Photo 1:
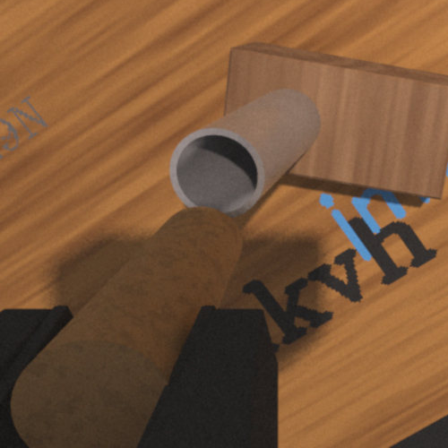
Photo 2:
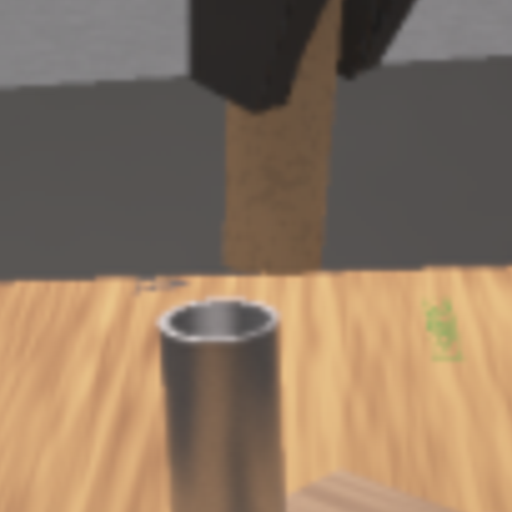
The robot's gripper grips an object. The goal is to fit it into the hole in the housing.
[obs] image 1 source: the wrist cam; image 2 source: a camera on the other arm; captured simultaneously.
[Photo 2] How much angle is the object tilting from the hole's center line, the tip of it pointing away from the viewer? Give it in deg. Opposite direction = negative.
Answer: -7

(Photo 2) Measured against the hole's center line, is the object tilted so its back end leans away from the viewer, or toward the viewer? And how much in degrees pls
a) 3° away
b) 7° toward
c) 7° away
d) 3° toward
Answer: c

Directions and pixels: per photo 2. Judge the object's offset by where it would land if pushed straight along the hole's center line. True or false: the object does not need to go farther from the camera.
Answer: False

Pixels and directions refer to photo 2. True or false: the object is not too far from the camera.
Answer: True
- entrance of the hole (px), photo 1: x=217, y=174
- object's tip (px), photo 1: x=200, y=243
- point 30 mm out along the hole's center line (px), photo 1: x=129, y=240
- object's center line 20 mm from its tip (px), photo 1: x=161, y=302
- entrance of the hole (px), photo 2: x=218, y=319
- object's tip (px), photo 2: x=272, y=265
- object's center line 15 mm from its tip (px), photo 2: x=277, y=164
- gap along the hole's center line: 10.0 mm
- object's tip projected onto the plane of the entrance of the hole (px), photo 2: x=274, y=329
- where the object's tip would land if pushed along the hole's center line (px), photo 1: x=223, y=221
